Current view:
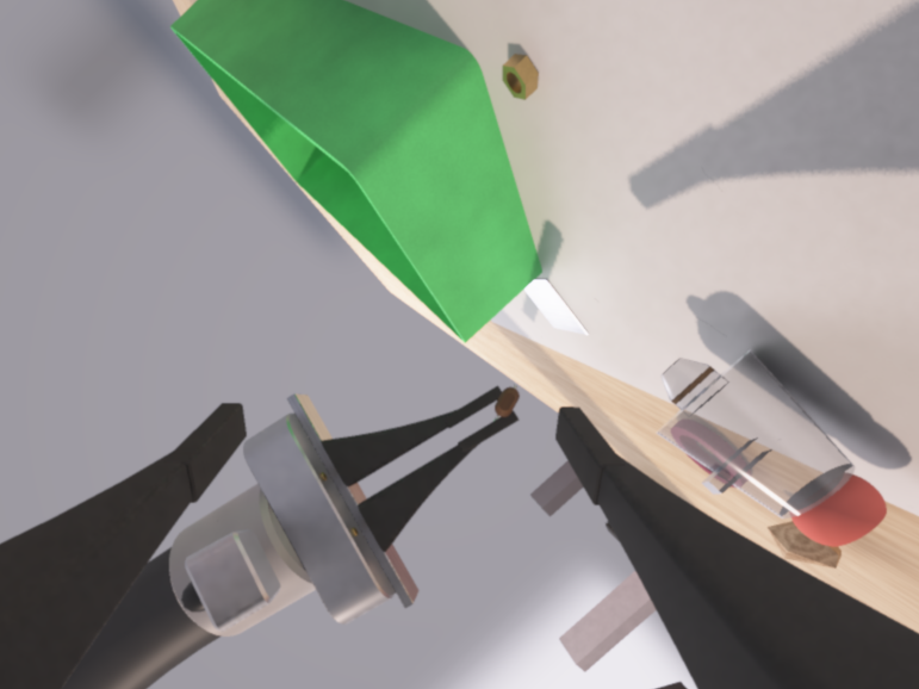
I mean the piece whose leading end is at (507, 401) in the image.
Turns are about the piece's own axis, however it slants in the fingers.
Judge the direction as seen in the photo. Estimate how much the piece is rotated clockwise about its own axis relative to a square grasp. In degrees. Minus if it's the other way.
-29
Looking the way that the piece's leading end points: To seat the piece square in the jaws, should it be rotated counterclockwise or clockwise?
counterclockwise
